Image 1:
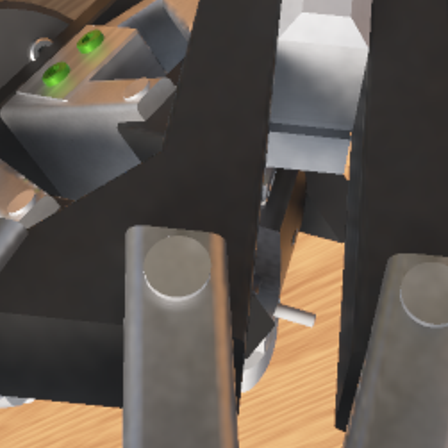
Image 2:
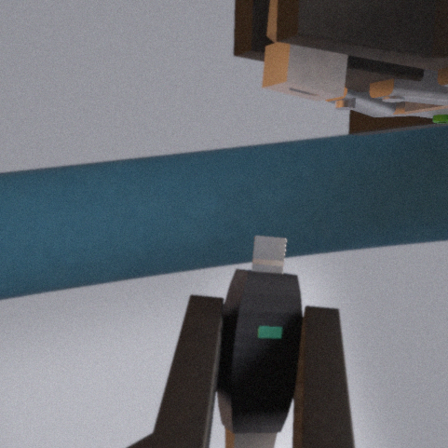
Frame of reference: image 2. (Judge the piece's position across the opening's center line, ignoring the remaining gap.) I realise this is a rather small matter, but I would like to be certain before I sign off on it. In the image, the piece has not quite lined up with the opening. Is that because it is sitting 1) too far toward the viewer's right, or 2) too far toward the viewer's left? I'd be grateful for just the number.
2
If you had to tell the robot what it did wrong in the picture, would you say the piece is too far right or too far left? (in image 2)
I'd say it's too far left.
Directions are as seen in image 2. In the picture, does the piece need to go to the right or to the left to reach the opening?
It needs to go to the right.
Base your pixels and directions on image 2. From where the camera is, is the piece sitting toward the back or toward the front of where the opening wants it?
front
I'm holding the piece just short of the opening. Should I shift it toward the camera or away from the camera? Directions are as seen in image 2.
I should shift it away from the camera.
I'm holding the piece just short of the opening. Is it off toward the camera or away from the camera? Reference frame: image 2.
It's off toward the camera.
